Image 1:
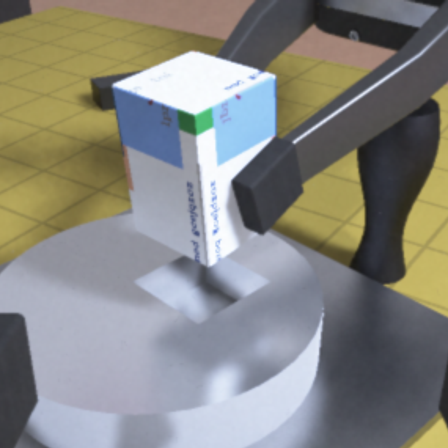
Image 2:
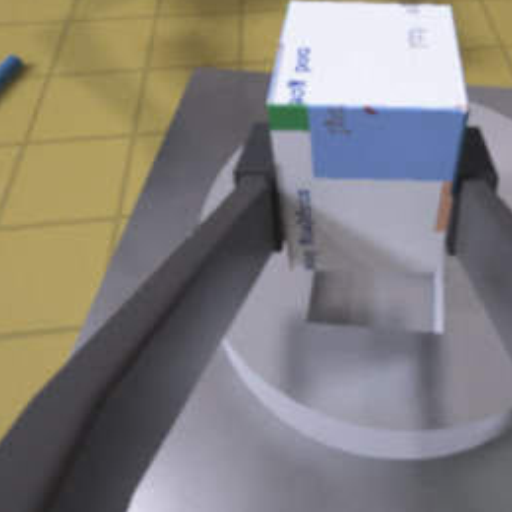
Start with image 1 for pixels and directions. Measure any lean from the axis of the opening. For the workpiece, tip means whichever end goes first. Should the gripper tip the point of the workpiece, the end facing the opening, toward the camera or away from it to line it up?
Toward the camera
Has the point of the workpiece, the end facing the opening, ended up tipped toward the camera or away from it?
Away from it
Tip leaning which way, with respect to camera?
Away from the camera.
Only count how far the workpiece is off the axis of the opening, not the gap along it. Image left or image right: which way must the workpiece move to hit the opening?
Image left
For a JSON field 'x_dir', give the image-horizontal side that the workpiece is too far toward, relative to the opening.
right
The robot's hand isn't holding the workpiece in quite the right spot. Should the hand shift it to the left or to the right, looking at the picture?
It should shift it to the left.
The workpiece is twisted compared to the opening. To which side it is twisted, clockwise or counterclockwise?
Counterclockwise
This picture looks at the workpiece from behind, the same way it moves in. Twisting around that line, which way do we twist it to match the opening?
Clockwise.
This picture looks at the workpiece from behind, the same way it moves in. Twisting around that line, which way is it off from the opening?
Counterclockwise.
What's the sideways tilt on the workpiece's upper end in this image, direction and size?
Left, 2°
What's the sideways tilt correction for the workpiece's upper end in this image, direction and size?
Right, 2°
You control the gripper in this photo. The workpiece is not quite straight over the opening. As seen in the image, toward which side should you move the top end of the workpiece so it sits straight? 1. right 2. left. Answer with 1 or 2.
1
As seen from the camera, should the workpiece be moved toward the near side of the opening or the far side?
far
